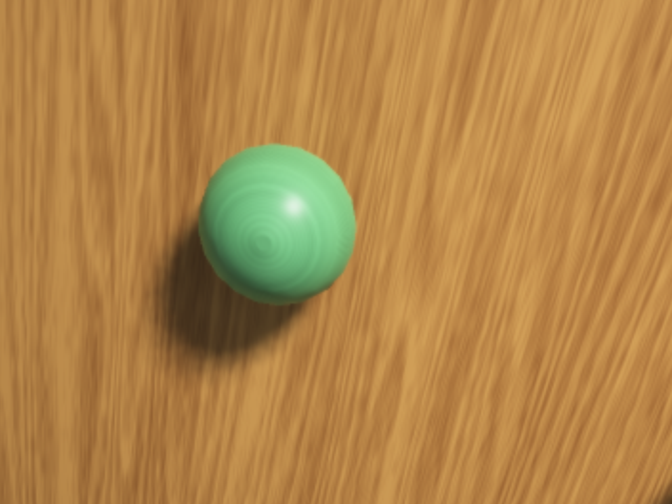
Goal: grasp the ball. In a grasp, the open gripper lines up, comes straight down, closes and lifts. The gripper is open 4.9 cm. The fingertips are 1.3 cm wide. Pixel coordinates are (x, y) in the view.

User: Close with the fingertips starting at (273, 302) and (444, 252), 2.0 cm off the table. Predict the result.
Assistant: A finger hits the ball on the way in.
